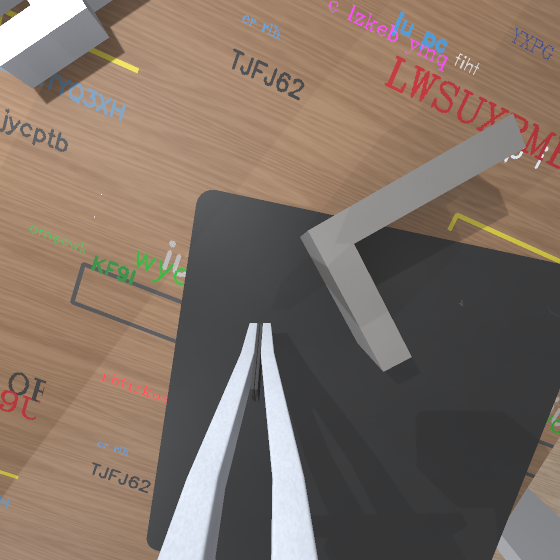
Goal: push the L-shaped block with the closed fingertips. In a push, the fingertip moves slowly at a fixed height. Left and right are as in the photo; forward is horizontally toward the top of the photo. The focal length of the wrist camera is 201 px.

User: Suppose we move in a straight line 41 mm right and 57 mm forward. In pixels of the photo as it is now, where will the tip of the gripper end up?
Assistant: (335, 227)

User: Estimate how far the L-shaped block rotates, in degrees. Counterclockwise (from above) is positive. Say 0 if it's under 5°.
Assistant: -15
